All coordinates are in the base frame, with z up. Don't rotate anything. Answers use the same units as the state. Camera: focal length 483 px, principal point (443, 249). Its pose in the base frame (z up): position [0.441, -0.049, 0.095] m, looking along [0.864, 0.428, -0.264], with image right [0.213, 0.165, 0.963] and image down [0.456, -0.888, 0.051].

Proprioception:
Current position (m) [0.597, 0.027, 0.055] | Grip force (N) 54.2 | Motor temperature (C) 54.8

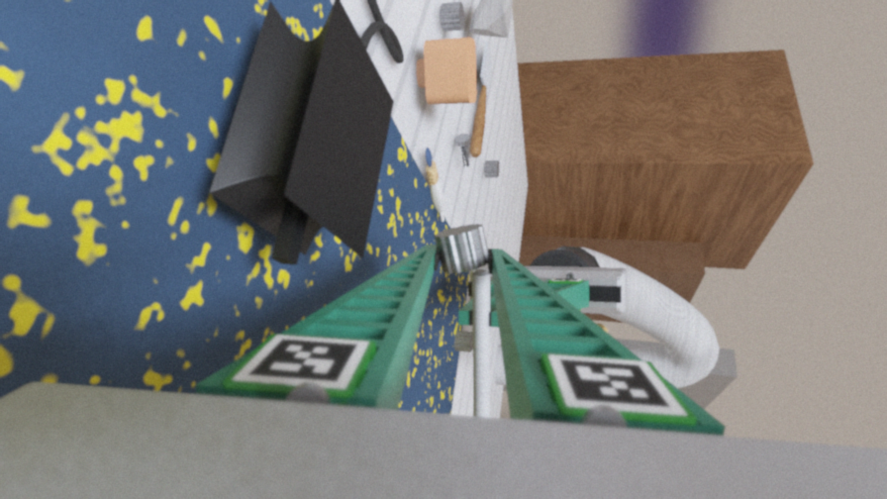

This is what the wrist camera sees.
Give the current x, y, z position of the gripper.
[0.597, 0.027, 0.055]
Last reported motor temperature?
54.8 C
